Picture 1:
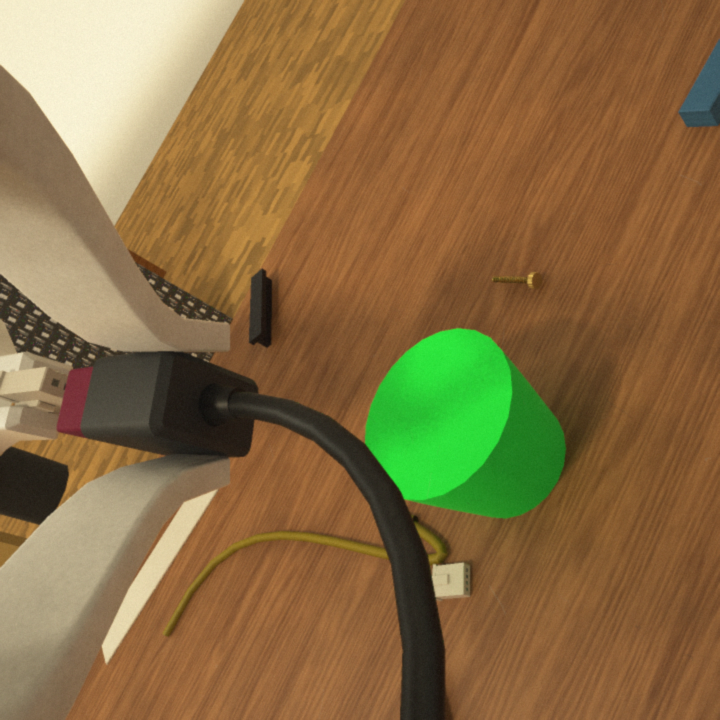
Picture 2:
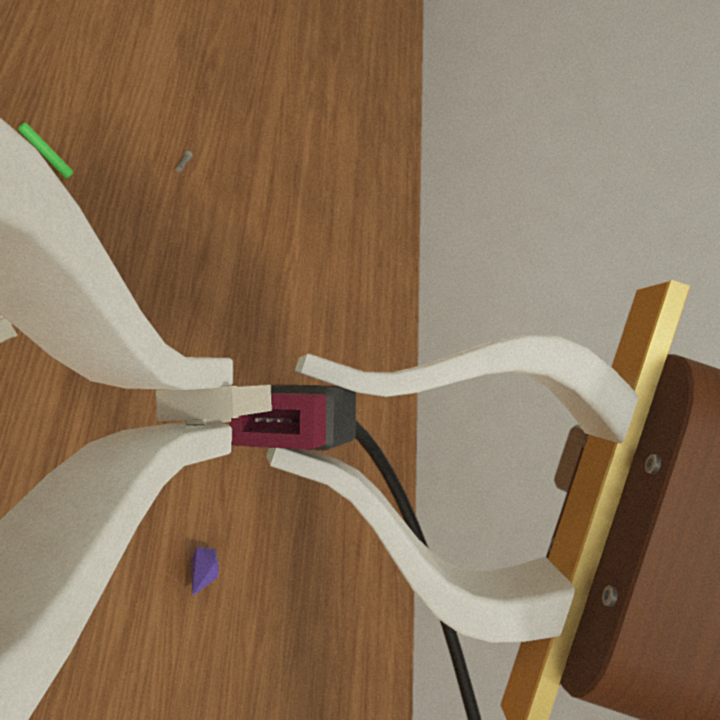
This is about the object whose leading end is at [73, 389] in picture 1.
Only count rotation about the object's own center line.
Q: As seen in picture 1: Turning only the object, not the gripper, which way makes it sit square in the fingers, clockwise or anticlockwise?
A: Anticlockwise
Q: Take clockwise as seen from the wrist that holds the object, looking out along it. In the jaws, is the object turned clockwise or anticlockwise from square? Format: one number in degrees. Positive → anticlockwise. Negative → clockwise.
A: 4
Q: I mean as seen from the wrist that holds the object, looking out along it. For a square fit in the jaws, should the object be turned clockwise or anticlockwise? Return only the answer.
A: Clockwise
